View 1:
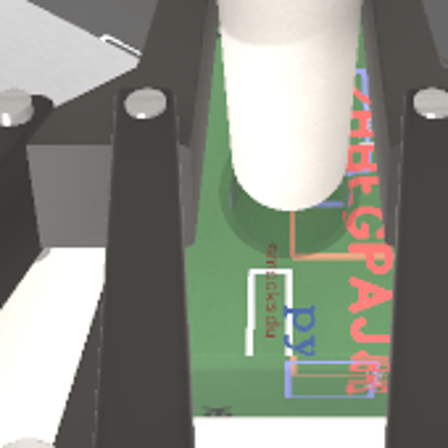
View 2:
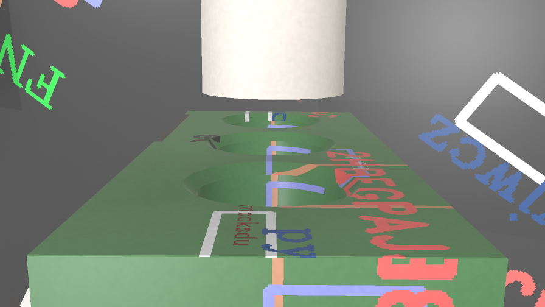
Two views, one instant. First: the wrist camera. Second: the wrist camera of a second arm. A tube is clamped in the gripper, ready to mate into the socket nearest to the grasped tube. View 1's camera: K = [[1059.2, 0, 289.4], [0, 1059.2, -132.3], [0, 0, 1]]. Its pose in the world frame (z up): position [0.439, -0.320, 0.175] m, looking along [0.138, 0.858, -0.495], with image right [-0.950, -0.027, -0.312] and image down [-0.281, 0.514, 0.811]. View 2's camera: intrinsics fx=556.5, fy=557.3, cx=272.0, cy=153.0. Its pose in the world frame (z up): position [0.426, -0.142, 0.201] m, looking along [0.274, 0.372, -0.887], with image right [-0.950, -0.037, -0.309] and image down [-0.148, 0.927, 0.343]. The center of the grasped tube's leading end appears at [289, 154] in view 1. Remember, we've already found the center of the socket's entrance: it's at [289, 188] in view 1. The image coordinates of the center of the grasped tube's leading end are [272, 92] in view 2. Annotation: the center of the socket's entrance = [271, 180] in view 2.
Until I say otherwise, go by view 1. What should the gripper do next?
It's lined up and straight, so push it straight in.
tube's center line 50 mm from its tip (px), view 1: [289, 9]
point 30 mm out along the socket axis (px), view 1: [289, 116]
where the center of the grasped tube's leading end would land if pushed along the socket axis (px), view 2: [271, 180]
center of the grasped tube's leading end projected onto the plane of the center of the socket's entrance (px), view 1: [289, 187]
